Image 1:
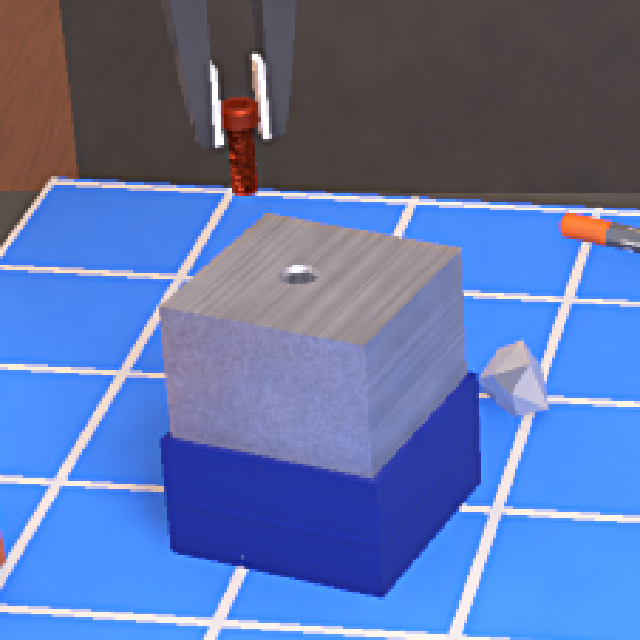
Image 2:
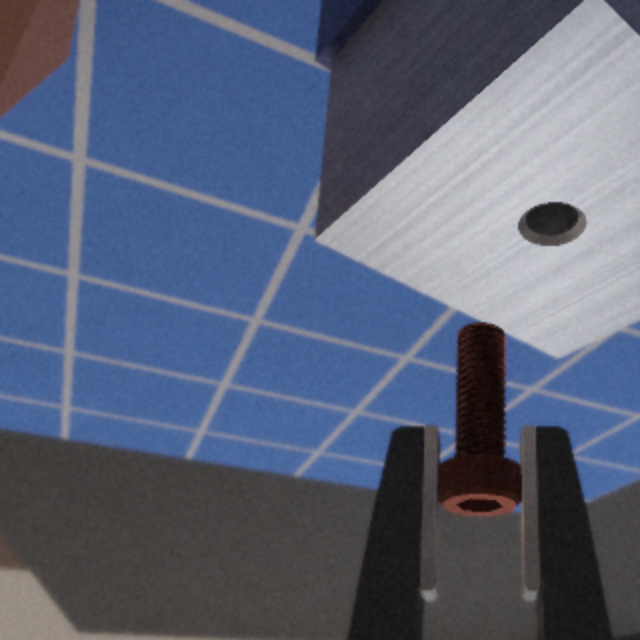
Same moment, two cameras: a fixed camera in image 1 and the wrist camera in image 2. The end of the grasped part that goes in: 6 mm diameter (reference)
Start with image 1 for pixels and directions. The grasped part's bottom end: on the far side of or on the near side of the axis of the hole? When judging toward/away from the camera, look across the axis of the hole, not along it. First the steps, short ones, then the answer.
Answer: Image 1: tip at (245, 191), hole at (299, 274)
Image 2: tip at (481, 334), hole at (552, 225)
Let g be the gap along the axis, d the offset away from image 1's camera, and s the offset to the right in image 1
s ≈ -10.7 mm
In image 1 it looks 19.6 mm out along the axis: 0.89 g + 0.46 d = 19.6
In image 2 it looks 11.9 mm out along the axis: 0.79 g - 0.58 d + 0.2 s = 11.9
Solving: g = 20.3 mm, d = 3.4 mm
So: Far side
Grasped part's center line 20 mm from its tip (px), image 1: (238, 110)
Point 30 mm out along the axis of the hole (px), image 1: (290, 155)
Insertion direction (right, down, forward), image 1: [-0.01, 0.88, 0.47]
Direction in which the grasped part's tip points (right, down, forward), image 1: [0.00, 0.88, 0.47]
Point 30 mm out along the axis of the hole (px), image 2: (560, 426)
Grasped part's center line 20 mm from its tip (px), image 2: (479, 492)
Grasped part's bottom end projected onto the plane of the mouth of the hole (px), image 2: (481, 196)
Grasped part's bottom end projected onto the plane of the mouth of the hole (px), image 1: (251, 271)
